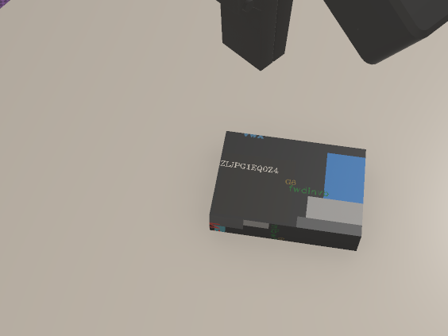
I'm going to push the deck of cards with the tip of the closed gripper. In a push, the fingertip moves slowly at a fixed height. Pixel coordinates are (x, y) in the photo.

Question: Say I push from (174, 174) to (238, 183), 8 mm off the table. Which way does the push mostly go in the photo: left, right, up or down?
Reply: right

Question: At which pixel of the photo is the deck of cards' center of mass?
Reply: (289, 188)

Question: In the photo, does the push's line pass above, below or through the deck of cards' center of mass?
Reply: Through it

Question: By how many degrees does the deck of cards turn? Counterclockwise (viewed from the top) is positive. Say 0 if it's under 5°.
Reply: 0
